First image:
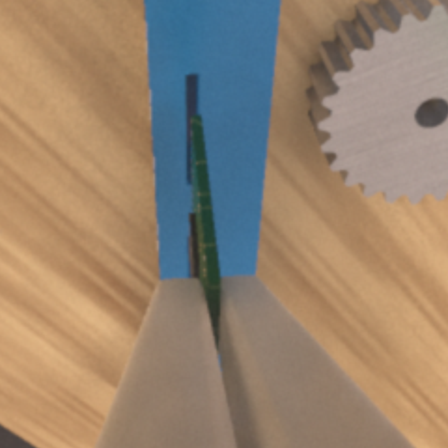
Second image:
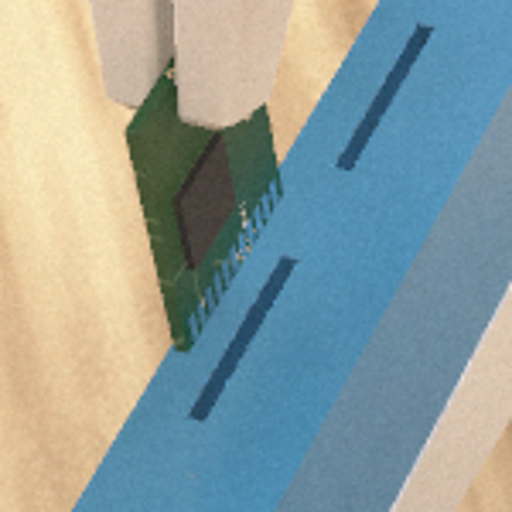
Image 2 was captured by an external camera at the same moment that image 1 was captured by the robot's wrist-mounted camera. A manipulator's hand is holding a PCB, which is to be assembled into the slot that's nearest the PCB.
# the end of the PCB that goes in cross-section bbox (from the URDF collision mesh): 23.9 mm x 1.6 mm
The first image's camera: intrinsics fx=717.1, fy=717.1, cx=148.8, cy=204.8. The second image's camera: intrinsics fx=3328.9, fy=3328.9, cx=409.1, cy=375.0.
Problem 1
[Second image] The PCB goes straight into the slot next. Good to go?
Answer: Yes. It's lined up and straight, so slide it straight in.
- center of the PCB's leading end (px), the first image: [196, 172]
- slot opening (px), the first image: [192, 133]
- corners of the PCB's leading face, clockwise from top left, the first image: [190, 114], [201, 114], [200, 223], [191, 223]
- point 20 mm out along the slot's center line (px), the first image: [200, 216]
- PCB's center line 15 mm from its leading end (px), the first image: [203, 240]
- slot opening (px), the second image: [243, 336]
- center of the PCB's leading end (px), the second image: [230, 272]
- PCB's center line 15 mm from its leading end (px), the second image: [209, 172]
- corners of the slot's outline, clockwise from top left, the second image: [281, 254], [298, 259], [203, 420], [186, 415]
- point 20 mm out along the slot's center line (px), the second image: [216, 207]
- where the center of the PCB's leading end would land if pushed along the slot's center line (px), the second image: [243, 335]
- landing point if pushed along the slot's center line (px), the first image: [192, 133]
